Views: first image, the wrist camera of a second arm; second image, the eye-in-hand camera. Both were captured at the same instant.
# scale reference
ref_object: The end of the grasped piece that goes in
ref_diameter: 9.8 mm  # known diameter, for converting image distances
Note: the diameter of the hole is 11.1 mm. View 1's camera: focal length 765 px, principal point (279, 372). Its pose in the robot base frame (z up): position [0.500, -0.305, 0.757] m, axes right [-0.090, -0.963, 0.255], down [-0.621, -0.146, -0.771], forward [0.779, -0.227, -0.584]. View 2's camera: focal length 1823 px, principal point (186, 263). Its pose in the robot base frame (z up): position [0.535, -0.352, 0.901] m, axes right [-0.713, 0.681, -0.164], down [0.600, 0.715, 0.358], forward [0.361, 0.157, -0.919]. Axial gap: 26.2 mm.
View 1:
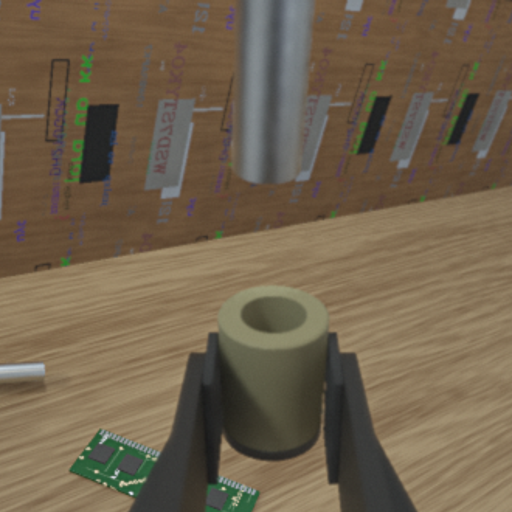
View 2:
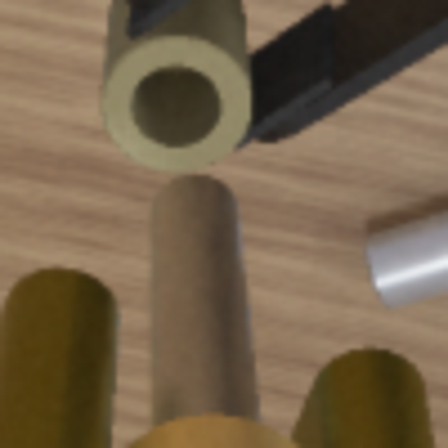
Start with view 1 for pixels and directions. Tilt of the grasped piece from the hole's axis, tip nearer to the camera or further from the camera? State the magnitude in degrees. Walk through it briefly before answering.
If it were straight, the grasped piece would be seen about 67° from end-on
It's seen about 63° from end-on
Its rear end leans 67 - 63 = 4° nearer to the camera, so its tip points further from the camera
Final answer: 4 degrees further
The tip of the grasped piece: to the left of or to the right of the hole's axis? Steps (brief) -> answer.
Tip at (266, 167), hole at (273, 314)
Gap along the axis ≈ 26.2 mm
Pushed straight in, it lands at (264, 319)
Its miss has a component of 9.0 px to the left
Scale that way ≈ 6.08 px/mm
Offset = 9.0 / 6.08 = 1.5 mm
Final answer: left
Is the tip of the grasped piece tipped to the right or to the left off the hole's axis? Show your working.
Tip at (266, 167)
10 mm back along its center line: (269, 98)
If it were straight, that would be at (267, 96)
The difference has a component of 2.9 px to the right
At about 7.46 px/mm, that's 2.9 / 7.46 = 0.4 mm
Its rear end leans asin(0.4 / 10) = 2° that way, so its tip points to the left
Final answer: left
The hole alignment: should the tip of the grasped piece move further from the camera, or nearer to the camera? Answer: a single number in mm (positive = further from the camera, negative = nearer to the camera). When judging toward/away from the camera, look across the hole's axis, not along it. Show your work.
View 1: tip at (266, 167), hole at (273, 314)
View 2: tip at (194, 214), hole at (176, 107)
Let g be the gap along the axis, d the offset away from view 1's camera, and s the offset to the right in view 1
s ≈ -1.5 mm
In view 1 it looks 20.8 mm out along the axis: 0.83 g + 0.56 d = 20.8
In view 2 it looks 2.2 mm across the axis (right is positive): -0.77 d - 0.64 s = 2.2
Solving: g = 26.1 mm, d = -1.6 mm
Final answer: 1.6
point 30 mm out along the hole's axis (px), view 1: (277, 137)
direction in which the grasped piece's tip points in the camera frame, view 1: [-0.06, 0.75, 0.66]
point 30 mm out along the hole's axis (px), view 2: (175, 230)
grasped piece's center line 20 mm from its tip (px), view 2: (199, 301)
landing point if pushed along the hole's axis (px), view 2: (193, 108)
